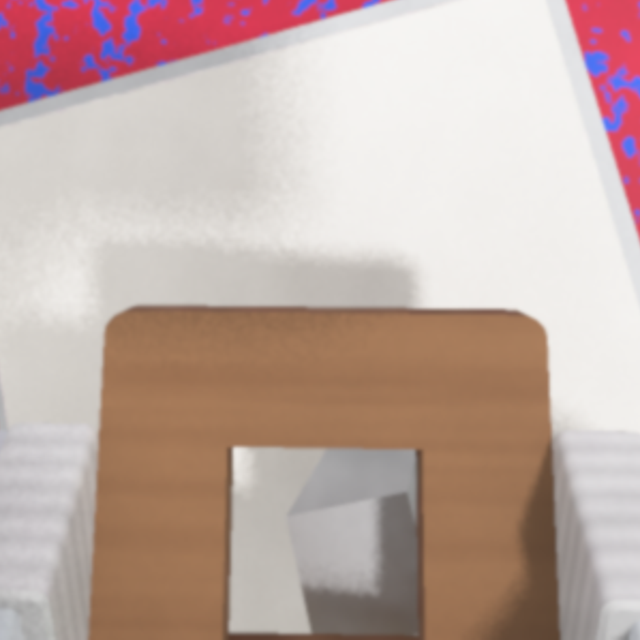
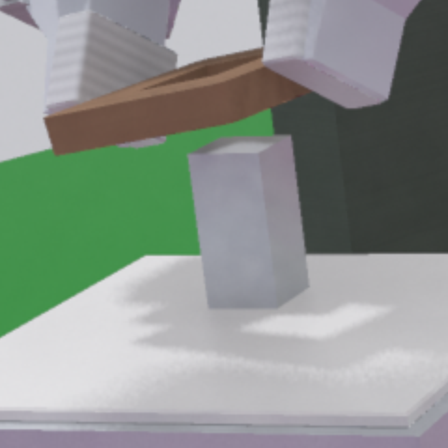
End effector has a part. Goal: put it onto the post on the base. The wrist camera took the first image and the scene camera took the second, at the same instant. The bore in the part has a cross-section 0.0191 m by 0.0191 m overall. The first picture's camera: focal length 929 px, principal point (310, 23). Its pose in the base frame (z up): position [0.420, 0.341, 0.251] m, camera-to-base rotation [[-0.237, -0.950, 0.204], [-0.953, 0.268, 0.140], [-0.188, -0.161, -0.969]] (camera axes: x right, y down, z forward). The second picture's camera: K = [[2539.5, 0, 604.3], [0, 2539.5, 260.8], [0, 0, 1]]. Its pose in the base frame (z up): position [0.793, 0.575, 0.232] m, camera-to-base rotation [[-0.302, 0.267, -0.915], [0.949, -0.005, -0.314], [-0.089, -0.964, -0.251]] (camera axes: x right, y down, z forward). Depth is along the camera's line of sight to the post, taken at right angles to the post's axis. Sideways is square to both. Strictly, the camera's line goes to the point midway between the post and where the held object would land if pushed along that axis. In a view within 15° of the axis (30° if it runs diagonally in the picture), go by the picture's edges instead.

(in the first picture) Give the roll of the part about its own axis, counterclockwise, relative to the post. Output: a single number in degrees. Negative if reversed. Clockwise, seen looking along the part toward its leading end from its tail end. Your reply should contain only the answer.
-14

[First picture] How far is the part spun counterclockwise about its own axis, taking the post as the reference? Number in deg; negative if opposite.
-14

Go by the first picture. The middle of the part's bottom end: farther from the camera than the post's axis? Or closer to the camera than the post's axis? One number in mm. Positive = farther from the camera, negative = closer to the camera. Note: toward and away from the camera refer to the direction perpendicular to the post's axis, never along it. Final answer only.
-5.3

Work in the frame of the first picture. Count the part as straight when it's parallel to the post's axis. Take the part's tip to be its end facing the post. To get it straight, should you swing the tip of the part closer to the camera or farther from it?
closer

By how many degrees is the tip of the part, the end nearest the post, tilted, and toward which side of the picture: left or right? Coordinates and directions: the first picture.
8° to the left
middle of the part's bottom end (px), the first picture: (324, 530)
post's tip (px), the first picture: (361, 572)
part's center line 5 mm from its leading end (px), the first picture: (324, 547)
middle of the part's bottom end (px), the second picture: (221, 108)
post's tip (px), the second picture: (239, 144)
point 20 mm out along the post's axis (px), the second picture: (225, 37)
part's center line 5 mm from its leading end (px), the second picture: (213, 81)
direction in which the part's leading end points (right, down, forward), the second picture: [0.25, 0.95, 0.19]
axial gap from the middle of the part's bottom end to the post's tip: 8.3 mm
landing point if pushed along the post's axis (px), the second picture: (226, 153)
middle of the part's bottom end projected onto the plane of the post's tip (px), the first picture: (337, 503)

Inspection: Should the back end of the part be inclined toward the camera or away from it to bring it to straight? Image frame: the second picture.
The back end should be inclined 5° toward the camera.

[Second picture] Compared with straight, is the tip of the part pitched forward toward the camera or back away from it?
The tip is pitched forward toward the camera.
